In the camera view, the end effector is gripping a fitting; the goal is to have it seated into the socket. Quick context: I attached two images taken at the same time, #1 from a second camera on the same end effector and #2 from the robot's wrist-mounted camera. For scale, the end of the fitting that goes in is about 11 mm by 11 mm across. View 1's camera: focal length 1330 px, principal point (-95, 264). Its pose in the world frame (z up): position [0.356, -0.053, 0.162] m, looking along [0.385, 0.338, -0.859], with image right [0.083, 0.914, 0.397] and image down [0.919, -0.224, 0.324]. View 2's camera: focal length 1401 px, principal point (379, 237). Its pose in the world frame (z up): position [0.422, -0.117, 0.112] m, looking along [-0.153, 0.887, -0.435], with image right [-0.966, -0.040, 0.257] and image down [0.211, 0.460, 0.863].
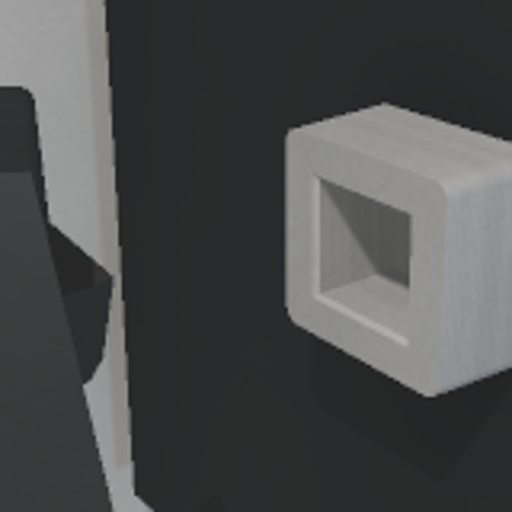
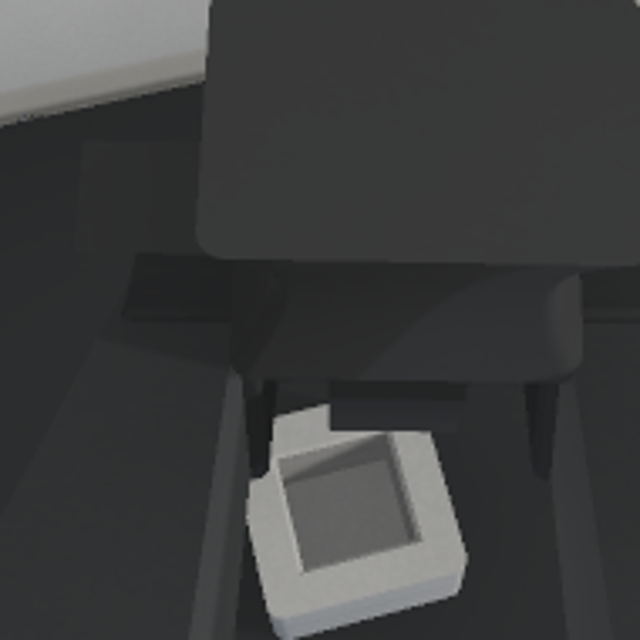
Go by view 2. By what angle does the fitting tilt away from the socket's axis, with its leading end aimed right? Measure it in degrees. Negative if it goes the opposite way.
-1
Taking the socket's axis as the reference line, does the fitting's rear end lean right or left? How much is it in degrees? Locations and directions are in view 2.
1 degree right
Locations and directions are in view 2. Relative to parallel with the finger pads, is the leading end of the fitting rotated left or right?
Left
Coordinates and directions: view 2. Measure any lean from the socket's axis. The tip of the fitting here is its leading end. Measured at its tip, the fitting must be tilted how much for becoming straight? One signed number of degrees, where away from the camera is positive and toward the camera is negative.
-6°
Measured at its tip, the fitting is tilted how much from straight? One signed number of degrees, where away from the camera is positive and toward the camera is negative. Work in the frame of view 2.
+6°
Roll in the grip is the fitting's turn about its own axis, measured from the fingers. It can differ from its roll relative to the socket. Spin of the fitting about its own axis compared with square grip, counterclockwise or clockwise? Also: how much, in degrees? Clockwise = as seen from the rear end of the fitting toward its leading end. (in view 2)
0 degrees
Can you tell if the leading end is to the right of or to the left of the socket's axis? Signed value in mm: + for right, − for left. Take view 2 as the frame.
5
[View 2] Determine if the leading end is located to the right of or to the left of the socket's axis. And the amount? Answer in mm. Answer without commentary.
5 mm right
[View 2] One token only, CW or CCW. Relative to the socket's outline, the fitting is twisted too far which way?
CW
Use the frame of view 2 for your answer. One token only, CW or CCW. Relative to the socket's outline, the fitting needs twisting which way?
CCW
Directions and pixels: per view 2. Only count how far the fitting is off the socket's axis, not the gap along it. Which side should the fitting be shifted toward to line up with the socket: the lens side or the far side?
the lens side
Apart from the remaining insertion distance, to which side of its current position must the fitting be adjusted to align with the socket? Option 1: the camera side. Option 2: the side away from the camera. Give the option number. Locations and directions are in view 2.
1
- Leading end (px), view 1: (77, 290)
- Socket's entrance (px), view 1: (358, 258)
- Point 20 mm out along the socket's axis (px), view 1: (184, 315)
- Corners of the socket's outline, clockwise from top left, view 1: (316, 180), (407, 218), (403, 340), (315, 294)
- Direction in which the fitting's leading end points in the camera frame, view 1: [0.86, -0.30, 0.41]
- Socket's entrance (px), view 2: (345, 497)
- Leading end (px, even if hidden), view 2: (392, 376)
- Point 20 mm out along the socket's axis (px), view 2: (341, 438)
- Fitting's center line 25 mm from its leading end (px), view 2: (404, 286)
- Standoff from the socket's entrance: 30 mm
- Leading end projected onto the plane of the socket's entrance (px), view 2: (389, 476)
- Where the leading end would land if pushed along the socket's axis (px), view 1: (352, 206)
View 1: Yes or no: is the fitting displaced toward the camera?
Yes
